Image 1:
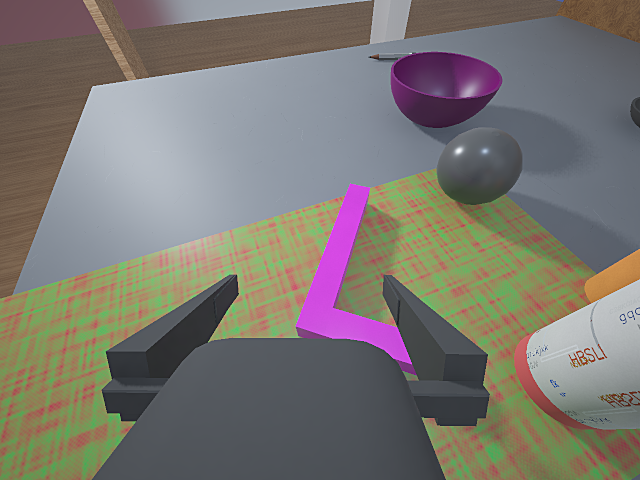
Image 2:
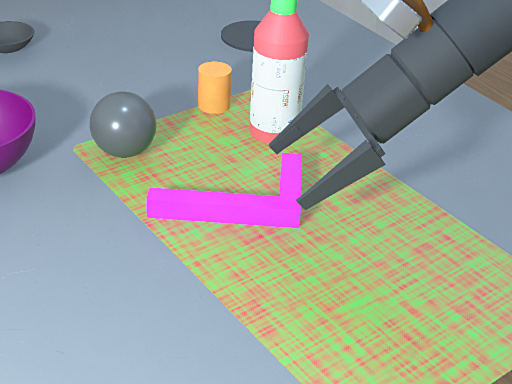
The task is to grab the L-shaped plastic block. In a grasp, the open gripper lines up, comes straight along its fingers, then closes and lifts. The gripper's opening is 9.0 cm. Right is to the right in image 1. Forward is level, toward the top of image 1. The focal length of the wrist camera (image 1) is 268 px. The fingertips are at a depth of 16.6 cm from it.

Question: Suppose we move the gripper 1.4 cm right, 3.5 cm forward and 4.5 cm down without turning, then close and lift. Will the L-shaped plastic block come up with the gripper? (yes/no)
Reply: yes

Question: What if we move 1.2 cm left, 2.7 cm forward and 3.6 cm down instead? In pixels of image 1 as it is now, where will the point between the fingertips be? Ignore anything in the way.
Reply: [298, 274]

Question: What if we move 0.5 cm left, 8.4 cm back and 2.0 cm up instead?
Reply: [288, 463]
